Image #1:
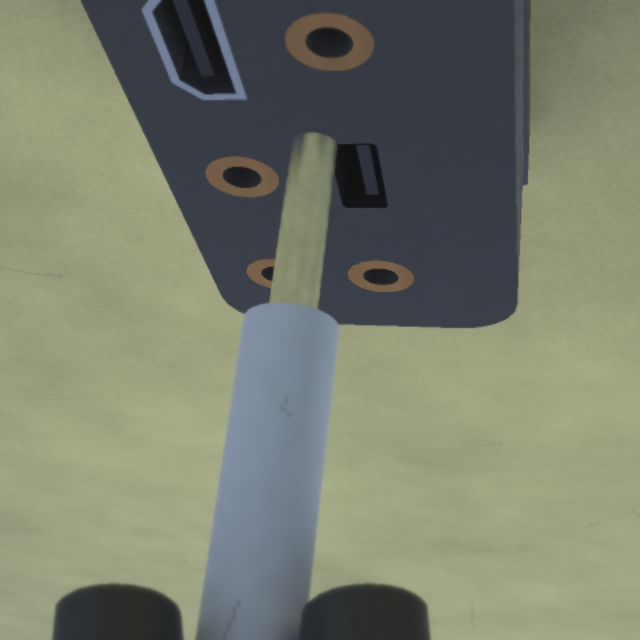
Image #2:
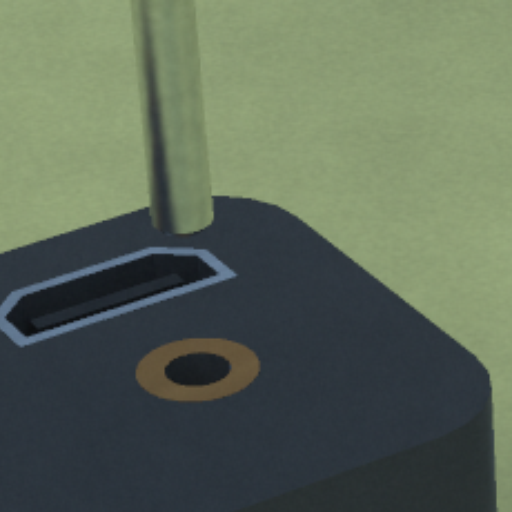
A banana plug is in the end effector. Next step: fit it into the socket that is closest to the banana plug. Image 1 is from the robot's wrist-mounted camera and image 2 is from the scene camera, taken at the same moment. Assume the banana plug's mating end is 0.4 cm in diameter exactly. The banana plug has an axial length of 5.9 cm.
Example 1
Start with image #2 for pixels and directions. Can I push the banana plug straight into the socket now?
Yes. It's lined up and straight, so guide it straight in.
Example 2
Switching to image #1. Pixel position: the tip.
(315, 139)
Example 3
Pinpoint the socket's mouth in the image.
(329, 42)
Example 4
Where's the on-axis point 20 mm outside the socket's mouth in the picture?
(304, 232)
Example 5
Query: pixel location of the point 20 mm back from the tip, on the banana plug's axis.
(288, 346)
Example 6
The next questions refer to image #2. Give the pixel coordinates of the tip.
(183, 227)
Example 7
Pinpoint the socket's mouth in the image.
(197, 369)
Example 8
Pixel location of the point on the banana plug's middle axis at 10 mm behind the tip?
(170, 86)
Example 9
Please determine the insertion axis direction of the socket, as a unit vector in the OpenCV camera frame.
[0.01, 0.83, 0.56]
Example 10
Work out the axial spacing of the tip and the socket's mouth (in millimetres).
10.6 mm
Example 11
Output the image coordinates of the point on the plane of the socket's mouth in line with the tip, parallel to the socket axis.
(196, 369)
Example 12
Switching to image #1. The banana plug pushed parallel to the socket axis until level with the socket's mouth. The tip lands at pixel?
(327, 42)
